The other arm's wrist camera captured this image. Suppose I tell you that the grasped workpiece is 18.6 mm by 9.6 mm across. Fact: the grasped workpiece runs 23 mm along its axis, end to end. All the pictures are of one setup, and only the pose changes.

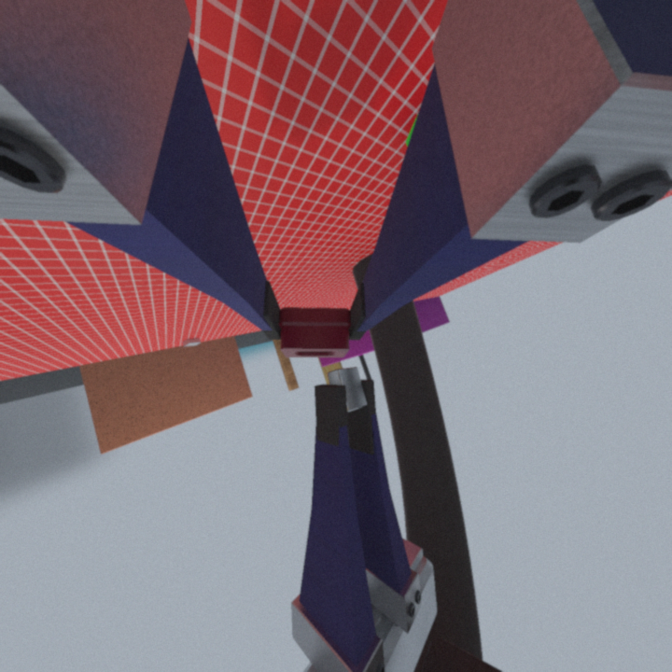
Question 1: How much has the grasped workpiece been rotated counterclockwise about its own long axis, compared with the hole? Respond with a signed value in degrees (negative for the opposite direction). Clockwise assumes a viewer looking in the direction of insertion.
-41
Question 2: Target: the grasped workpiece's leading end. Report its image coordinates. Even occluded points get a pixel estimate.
(342, 369)
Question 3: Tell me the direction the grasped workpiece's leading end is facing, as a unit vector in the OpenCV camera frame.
[-0.22, -0.94, 0.24]

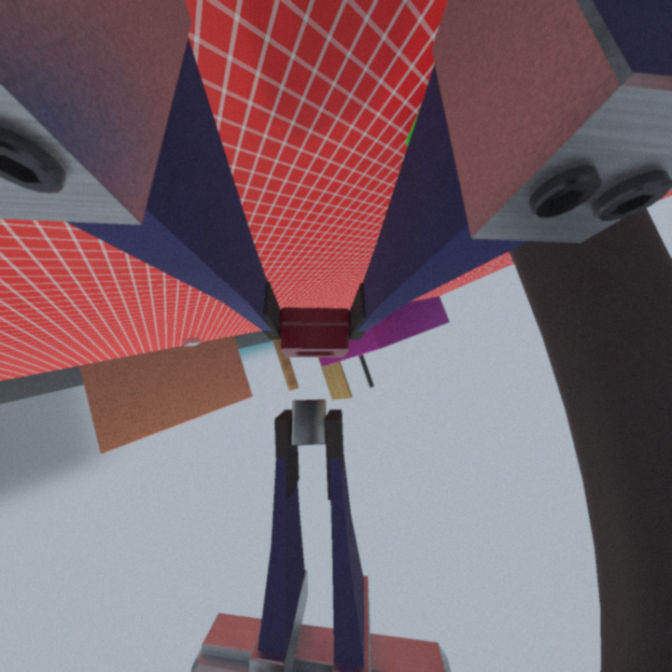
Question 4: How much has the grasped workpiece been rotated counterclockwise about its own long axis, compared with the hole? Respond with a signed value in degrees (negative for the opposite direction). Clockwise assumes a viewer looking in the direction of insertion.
-1
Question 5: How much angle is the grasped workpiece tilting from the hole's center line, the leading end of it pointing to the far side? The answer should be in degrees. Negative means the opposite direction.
0
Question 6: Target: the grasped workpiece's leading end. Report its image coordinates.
(309, 399)
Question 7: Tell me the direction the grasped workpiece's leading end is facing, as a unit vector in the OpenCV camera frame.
[-0.02, -0.97, 0.25]

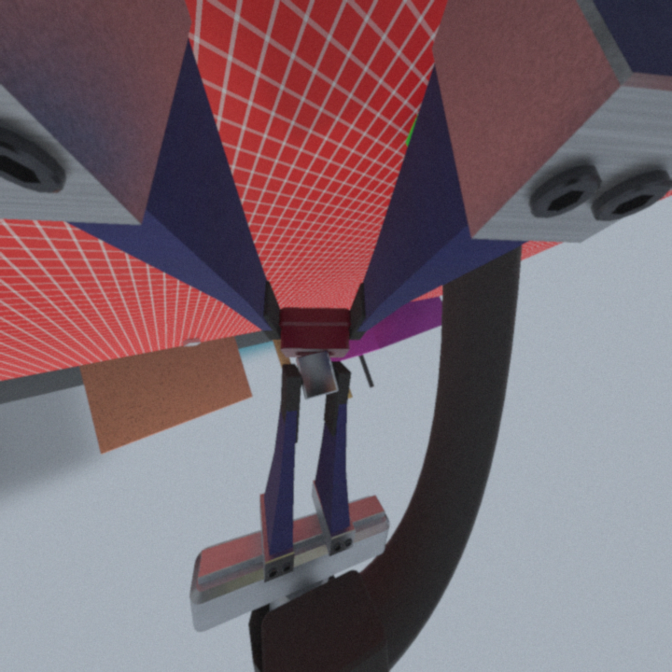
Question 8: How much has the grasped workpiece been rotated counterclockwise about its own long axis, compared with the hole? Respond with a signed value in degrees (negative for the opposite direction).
-1
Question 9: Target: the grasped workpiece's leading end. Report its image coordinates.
(311, 355)
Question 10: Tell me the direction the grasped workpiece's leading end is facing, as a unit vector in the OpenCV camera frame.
[-0.26, -0.94, 0.23]

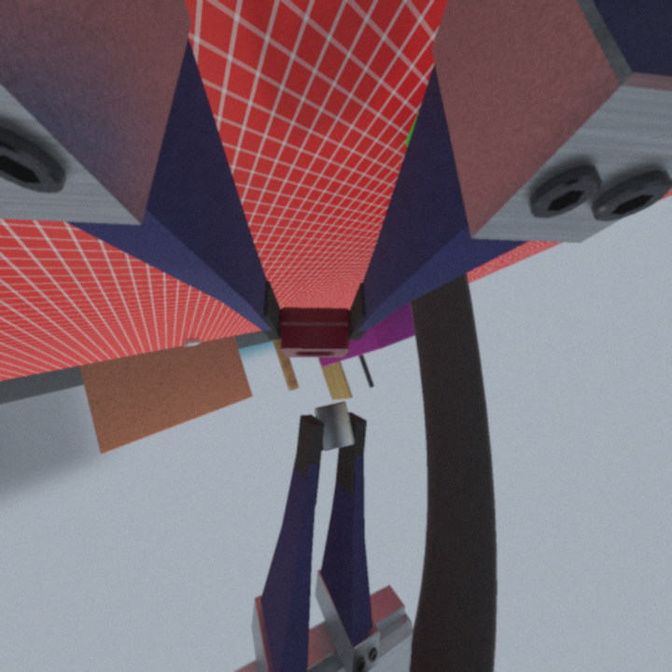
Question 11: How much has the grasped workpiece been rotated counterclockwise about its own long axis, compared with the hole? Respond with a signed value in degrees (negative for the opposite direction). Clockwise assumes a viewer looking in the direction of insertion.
1
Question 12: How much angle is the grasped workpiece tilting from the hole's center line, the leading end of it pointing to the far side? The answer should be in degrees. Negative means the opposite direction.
-1
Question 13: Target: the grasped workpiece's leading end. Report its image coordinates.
(329, 404)
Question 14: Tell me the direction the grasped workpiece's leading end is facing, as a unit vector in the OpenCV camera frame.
[-0.21, -0.95, 0.23]

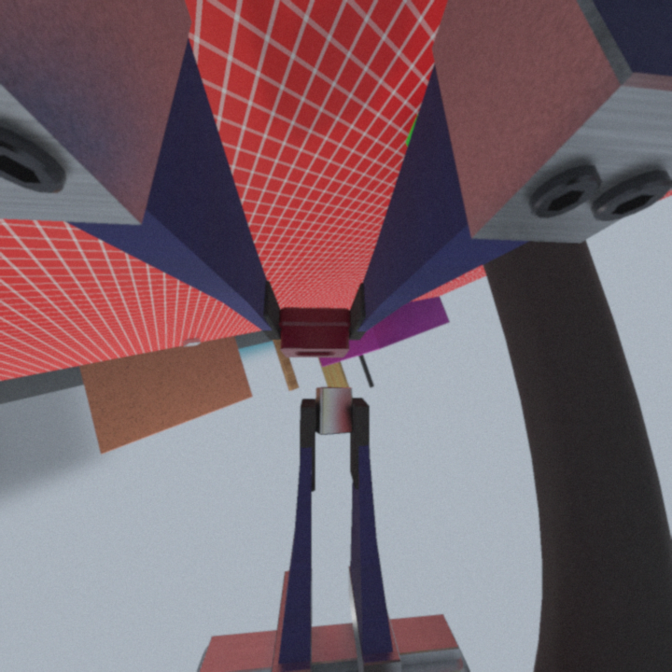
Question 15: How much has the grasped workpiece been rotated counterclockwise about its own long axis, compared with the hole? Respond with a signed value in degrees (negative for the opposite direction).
-19
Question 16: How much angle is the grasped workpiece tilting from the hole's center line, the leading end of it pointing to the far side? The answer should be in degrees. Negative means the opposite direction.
0
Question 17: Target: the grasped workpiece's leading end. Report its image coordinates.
(334, 387)
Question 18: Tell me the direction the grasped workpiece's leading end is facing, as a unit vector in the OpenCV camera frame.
[-0.01, -0.97, 0.25]

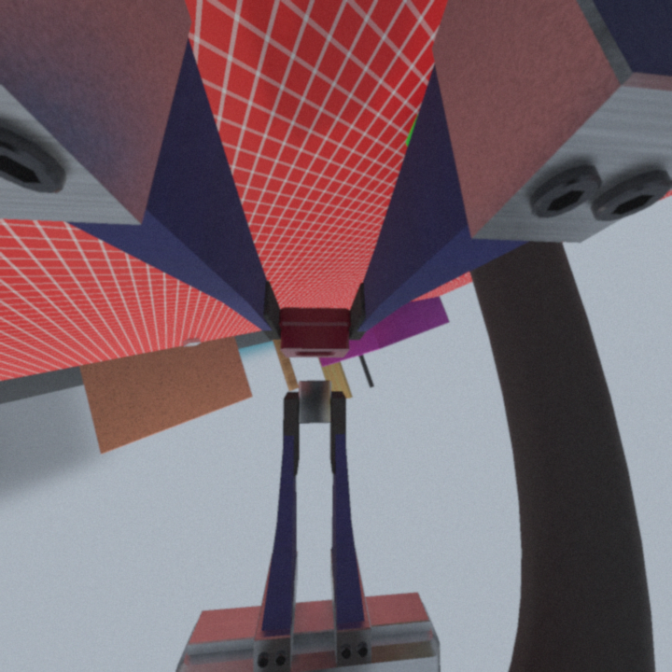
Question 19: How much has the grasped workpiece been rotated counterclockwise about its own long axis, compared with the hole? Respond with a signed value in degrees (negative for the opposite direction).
0
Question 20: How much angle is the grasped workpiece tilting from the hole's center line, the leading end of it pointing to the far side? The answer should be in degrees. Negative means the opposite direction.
0
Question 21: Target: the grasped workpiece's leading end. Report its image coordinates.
(315, 380)
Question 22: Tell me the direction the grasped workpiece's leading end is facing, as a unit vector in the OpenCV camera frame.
[-0.01, -0.97, 0.25]
